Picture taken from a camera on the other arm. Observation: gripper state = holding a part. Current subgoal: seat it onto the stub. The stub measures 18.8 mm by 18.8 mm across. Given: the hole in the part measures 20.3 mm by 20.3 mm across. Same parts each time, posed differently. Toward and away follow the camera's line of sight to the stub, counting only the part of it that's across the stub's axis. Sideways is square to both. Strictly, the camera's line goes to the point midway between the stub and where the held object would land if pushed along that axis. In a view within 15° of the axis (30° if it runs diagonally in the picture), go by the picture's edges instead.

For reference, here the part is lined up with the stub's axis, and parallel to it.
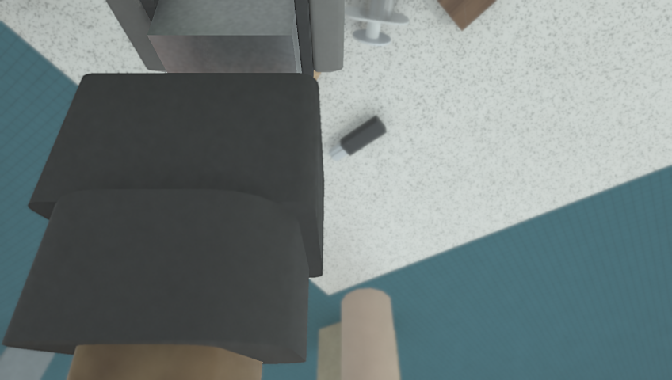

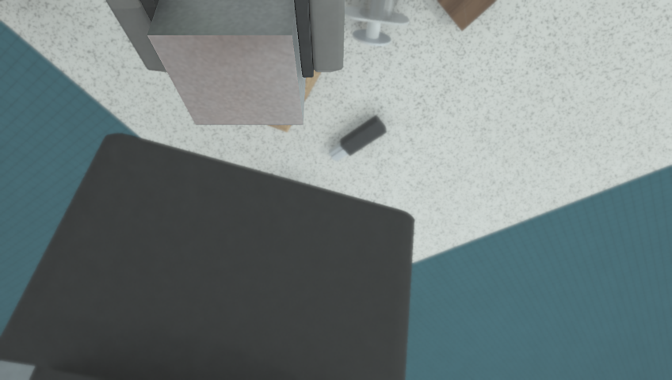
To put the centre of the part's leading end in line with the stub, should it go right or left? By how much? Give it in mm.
Left, 4.9 mm
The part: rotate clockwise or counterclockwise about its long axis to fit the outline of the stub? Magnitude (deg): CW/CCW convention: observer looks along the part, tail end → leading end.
Counterclockwise, 17°
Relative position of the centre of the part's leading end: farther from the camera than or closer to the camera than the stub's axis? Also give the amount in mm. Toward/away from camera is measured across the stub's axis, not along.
Closer, 6.1 mm
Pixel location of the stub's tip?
x=236, y=86
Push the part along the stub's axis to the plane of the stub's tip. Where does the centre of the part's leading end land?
x=274, y=64
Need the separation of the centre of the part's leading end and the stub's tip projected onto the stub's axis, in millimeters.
24.4 mm

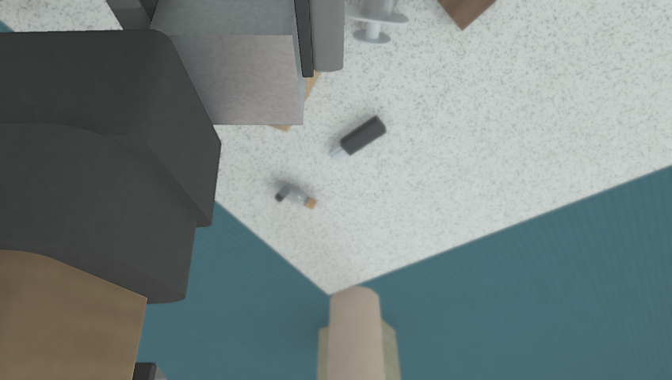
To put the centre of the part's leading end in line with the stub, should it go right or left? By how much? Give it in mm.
Right, 15.7 mm
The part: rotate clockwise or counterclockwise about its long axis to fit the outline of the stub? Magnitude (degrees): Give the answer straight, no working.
0°
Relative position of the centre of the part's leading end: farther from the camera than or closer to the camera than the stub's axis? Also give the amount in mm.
Farther, 9.9 mm
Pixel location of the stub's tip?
x=236, y=86
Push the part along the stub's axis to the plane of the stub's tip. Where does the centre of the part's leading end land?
x=117, y=91
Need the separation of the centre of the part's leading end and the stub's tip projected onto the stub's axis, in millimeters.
2.0 mm

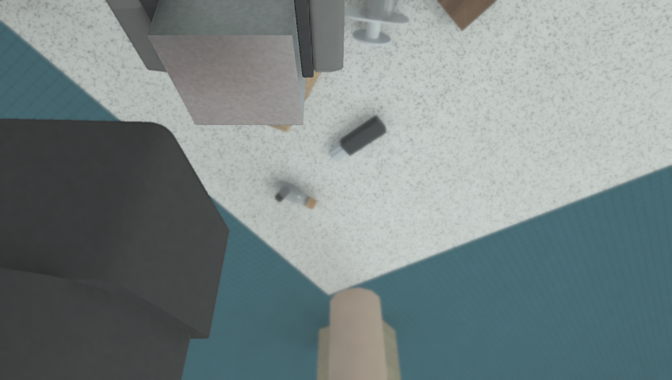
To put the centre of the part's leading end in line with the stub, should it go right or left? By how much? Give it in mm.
Right, 13.2 mm
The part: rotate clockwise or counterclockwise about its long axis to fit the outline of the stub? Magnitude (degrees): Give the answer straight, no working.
0°
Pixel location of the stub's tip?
x=236, y=86
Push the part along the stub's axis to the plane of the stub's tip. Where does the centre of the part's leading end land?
x=139, y=81
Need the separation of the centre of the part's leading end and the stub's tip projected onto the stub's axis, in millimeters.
17.9 mm

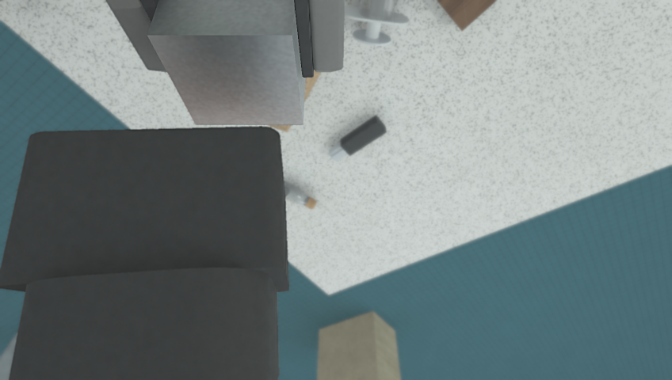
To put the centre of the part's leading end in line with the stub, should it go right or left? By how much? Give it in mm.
Right, 4.3 mm
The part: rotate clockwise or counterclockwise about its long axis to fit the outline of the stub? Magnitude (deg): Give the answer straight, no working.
Counterclockwise, 5°
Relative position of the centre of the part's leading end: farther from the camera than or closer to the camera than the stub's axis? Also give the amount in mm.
Farther, 4.3 mm
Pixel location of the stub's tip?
x=236, y=86
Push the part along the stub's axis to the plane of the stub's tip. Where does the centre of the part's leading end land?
x=204, y=97
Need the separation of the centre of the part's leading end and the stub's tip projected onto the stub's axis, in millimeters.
14.0 mm

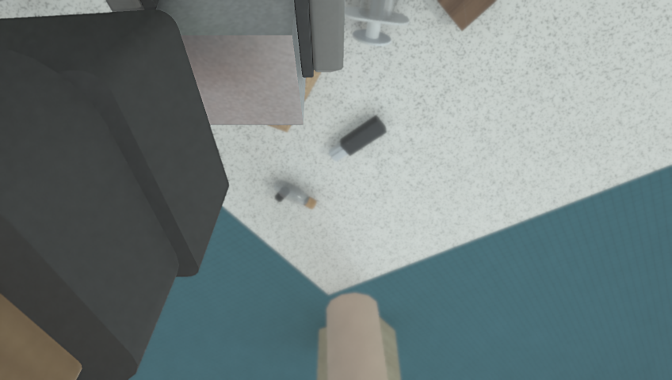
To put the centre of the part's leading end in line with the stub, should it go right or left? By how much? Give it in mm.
Right, 14.6 mm
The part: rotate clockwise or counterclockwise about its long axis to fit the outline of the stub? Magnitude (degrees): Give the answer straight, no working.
Clockwise, 4°
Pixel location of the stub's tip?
x=236, y=86
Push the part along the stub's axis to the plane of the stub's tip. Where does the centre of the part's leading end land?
x=128, y=69
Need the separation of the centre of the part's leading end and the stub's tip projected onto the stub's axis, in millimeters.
9.1 mm

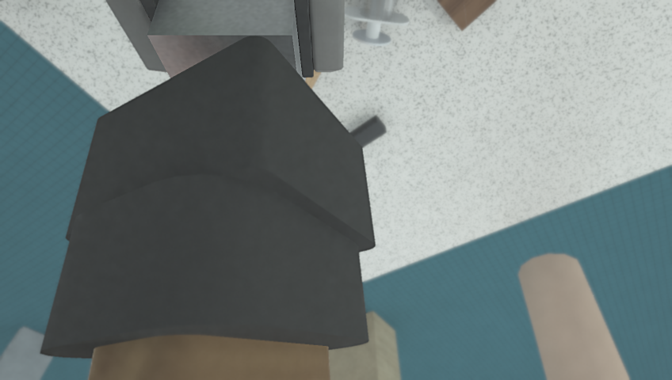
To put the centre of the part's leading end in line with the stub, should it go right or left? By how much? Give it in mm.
Left, 2.0 mm
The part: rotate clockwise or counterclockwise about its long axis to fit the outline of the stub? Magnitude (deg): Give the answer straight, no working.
Clockwise, 28°
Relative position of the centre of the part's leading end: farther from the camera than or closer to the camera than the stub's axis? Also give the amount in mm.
Closer, 0.7 mm
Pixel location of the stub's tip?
x=236, y=86
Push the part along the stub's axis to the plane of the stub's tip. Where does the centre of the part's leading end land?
x=250, y=86
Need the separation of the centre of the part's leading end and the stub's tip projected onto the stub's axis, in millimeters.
9.4 mm

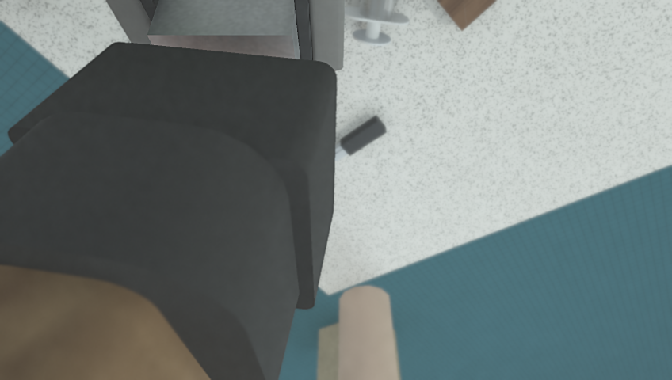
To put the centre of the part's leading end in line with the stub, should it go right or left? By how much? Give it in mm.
Left, 1.5 mm
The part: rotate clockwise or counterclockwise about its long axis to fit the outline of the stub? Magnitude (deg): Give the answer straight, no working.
0°
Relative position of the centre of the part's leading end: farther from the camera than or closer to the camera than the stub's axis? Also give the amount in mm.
Closer, 2.0 mm
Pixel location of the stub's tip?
x=236, y=86
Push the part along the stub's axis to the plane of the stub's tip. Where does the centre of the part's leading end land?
x=248, y=79
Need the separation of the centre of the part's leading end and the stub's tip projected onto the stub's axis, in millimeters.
11.4 mm
